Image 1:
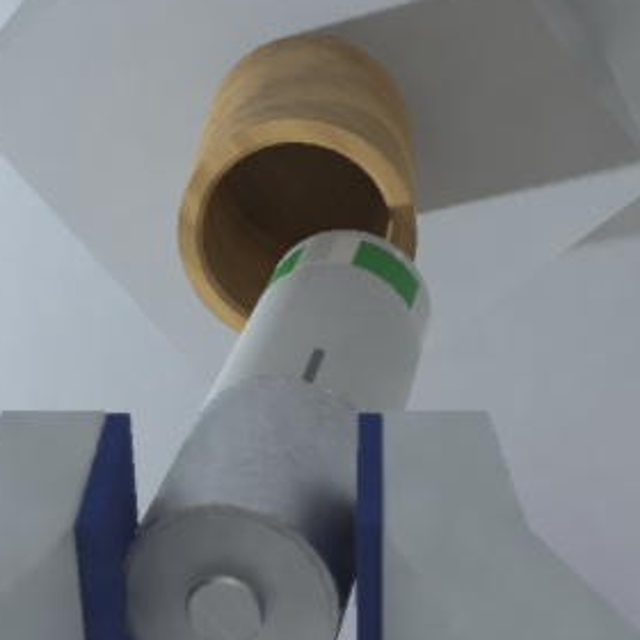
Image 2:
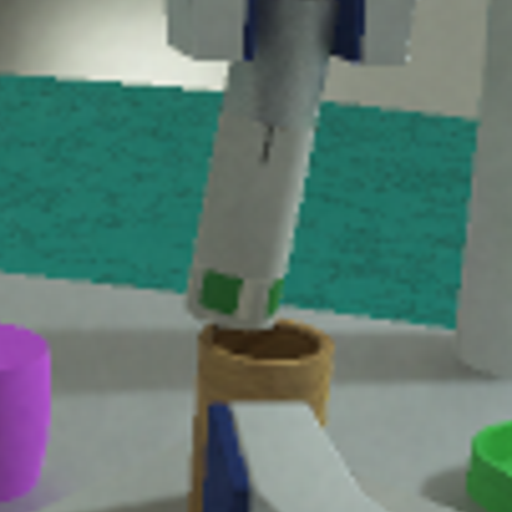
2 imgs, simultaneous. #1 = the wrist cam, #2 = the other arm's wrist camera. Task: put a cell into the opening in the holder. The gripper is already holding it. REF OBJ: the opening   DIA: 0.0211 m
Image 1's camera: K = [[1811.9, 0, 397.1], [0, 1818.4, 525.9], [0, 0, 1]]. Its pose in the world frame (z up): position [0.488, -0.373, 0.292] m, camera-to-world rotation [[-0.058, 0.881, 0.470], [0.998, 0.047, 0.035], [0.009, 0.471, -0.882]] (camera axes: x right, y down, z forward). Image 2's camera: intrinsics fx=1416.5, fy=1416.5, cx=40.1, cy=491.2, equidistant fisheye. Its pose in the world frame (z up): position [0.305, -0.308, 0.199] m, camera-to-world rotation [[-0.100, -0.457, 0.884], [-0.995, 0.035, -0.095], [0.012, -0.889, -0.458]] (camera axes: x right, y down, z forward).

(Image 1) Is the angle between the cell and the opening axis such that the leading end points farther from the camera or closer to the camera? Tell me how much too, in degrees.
closer, 1°
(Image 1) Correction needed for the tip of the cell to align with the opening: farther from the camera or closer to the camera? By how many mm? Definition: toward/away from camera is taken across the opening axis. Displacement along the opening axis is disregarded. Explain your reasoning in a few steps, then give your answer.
Image 1: leading end at [349, 308], opening at [297, 237]
Image 2: leading end at [228, 315], opening at [266, 339]
Let g be the gap along the axis, d the offset away from image 1's camera, and s the offset to the right in image 1
s ≈ 6.3 mm
In image 1 it looks 6.8 mm out along the axis: 0.33 g + 0.94 d - 0.04 s = 6.8
In image 2 it looks 4.0 mm out along the axis: 0.94 g + 0.34 d - 0.08 s = 4.0
Solving: g = 2.4 mm, d = 6.7 mm
So: closer, 6.7 mm
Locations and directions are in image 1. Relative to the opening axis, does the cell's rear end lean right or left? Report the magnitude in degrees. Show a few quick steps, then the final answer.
Leading end at [349, 308]
50 mm back along its center line: [263, 518]
If it were straight, that would be at [341, 519]
The difference has a component of 77.5 px left
At about 11.56 px/mm, that's 77.5 / 11.56 = 6.7 mm
Its rear end leans asin(6.7 / 50) = 8° that way, so its leading end points right
So: left, 8°
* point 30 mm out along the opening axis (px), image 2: [277, 190]
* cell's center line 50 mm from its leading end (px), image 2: [277, 68]
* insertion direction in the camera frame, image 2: [-0.01, 0.89, 0.46]
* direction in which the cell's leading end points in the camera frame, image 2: [-0.14, 0.89, 0.43]
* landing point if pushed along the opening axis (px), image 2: [228, 327]
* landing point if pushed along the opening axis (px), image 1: [349, 300]
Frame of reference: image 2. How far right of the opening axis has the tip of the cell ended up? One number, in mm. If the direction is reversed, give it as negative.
-7.7
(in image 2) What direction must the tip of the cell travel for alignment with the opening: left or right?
right
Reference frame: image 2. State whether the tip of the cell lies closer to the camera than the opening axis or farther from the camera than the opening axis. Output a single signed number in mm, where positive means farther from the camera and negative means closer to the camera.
5.1
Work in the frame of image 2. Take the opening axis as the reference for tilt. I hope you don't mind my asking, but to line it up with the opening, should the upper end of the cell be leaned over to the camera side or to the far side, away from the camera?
Camera side
